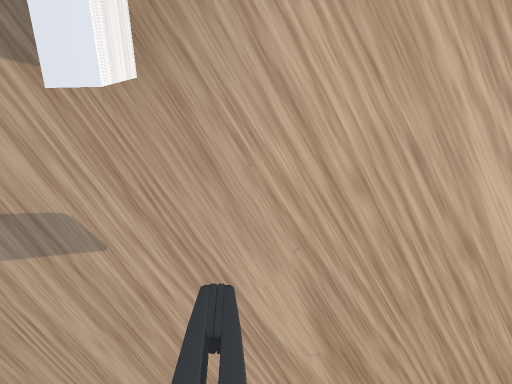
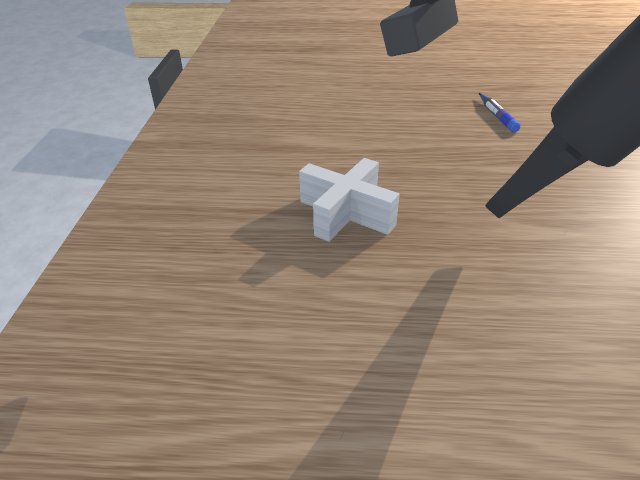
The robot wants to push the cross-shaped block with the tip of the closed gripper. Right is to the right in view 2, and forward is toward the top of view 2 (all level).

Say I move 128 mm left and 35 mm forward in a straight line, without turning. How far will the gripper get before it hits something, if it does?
About 66 mm
